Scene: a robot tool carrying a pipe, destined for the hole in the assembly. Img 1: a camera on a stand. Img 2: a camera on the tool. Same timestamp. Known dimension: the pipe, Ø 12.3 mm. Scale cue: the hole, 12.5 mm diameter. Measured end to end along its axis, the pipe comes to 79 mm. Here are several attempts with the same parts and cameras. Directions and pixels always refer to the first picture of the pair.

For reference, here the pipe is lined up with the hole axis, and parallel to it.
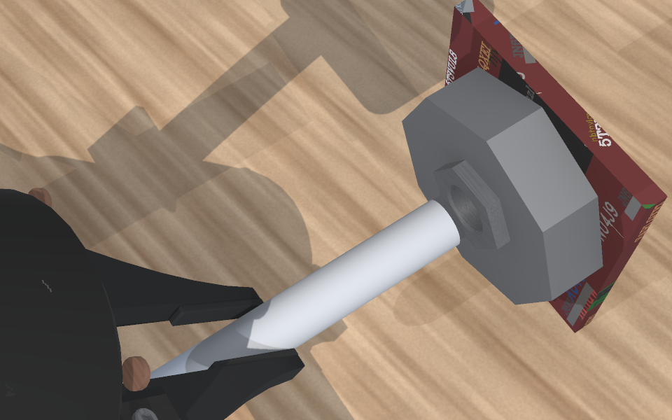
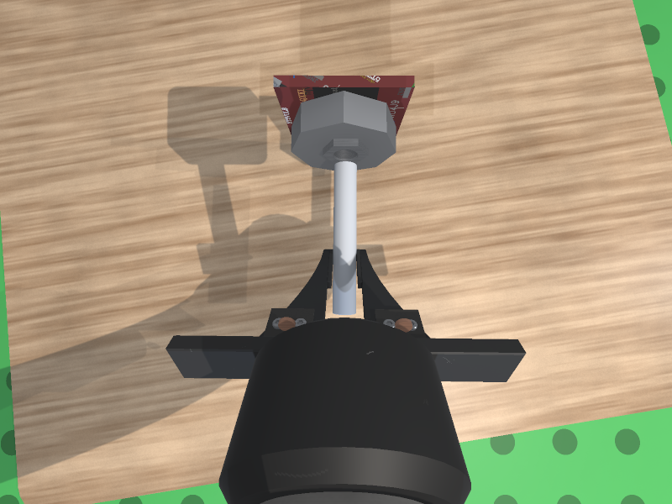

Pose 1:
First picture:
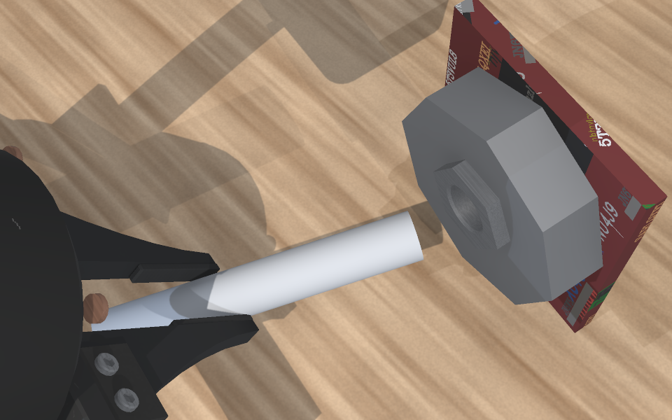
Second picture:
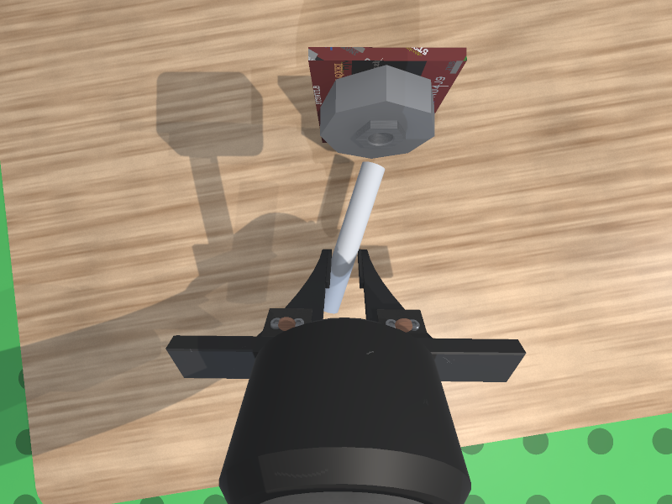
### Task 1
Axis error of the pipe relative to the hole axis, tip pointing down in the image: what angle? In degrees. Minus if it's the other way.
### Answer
+14

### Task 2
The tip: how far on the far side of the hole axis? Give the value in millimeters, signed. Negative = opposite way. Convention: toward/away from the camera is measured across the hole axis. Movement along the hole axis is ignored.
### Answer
+6
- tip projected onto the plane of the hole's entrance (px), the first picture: [455, 210]
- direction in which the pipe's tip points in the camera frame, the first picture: [0.95, -0.31, -0.01]

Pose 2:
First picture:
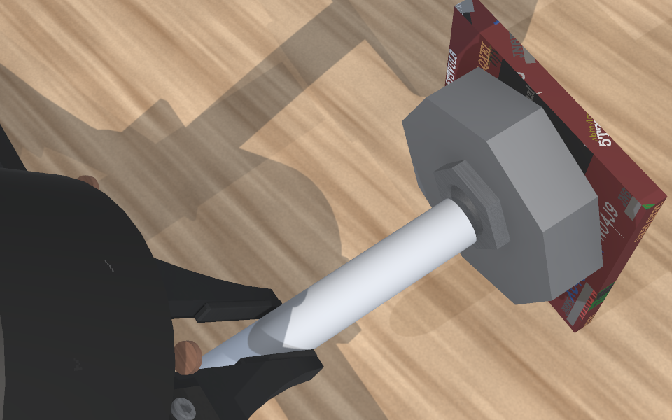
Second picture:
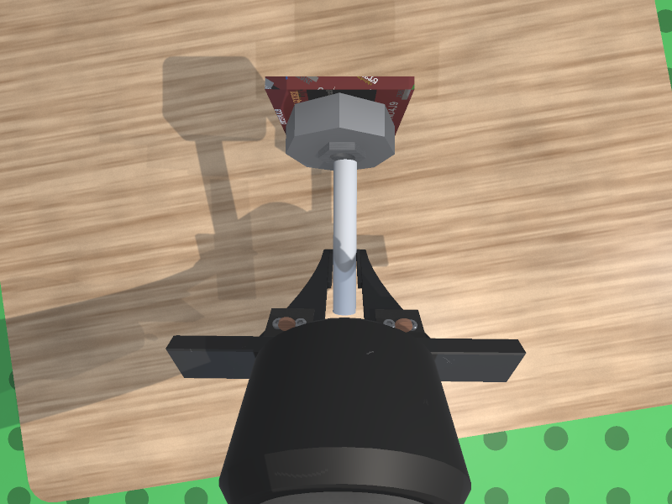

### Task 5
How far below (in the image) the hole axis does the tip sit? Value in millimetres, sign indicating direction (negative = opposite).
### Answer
+2

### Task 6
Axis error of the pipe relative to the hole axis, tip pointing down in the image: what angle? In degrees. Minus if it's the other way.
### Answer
-1

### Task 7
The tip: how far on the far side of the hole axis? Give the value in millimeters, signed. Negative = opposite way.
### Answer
-1
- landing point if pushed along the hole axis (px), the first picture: [468, 215]
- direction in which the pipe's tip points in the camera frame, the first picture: [0.83, -0.52, 0.18]

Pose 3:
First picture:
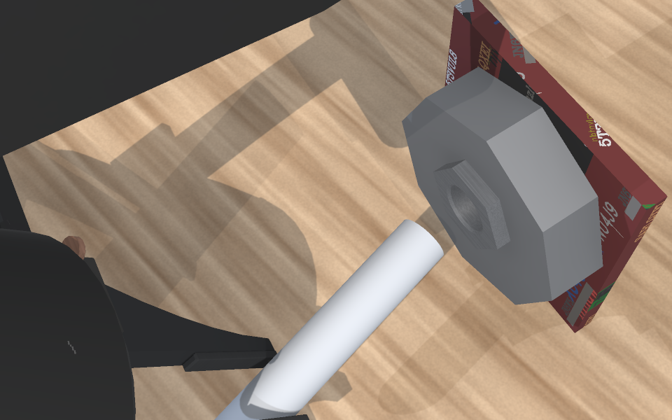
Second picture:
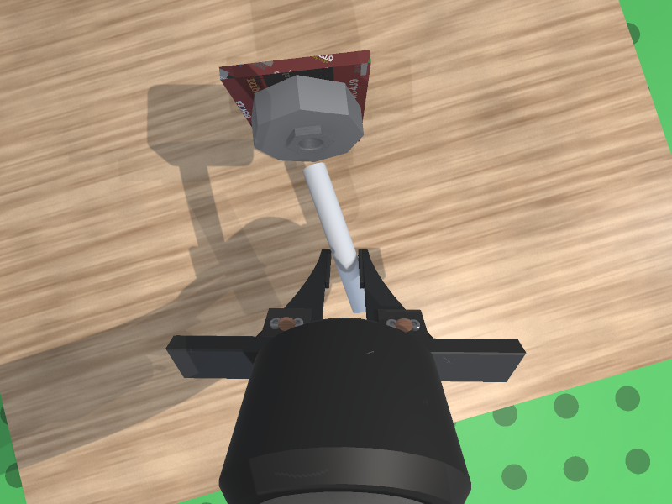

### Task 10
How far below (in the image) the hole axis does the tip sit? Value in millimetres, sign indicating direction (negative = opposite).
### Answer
+1

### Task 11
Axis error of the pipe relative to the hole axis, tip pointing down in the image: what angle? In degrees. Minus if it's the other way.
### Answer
-14

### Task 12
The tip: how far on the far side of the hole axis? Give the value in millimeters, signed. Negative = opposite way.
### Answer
+1
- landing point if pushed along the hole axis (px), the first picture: [463, 212]
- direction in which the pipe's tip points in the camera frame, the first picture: [0.68, -0.69, 0.24]
